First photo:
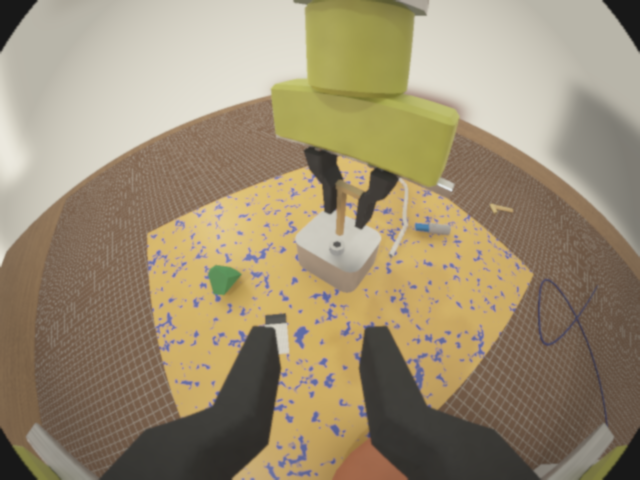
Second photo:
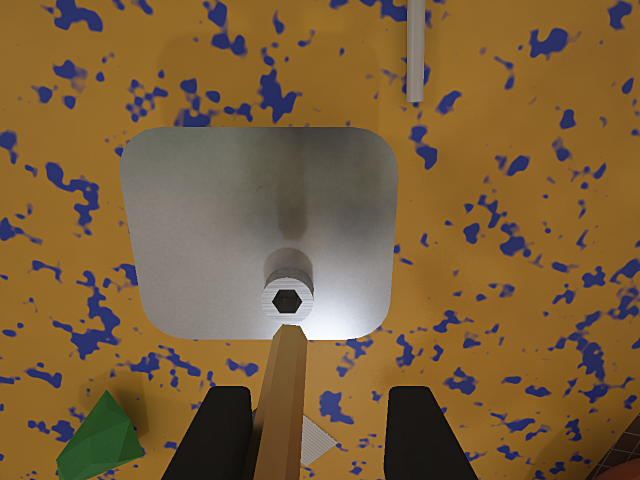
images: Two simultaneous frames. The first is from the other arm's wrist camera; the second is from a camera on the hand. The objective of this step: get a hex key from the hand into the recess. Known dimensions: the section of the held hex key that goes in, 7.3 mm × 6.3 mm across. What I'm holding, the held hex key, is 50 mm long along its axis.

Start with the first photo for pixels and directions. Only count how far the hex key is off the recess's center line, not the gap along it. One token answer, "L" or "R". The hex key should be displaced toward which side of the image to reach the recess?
L
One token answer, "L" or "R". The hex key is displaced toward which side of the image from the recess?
R
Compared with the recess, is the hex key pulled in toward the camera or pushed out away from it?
Pulled in
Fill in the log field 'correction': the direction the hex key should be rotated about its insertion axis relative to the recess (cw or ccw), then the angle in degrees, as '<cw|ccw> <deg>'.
ccw 5
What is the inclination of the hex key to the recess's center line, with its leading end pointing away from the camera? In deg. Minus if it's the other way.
0
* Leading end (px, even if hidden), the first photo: (339, 233)
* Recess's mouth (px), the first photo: (337, 244)
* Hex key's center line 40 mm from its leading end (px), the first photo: (342, 193)
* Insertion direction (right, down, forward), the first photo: [0.02, 0.66, 0.75]
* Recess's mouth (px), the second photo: (287, 301)
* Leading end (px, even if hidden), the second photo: (290, 336)
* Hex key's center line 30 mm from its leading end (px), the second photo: (272, 464)
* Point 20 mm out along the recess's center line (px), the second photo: (278, 348)
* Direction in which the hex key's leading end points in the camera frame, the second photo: [0.00, -0.31, 0.95]
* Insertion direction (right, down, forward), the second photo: [0.00, -0.31, 0.95]
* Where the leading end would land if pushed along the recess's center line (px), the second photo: (295, 302)
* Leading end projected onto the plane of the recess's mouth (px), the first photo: (338, 245)
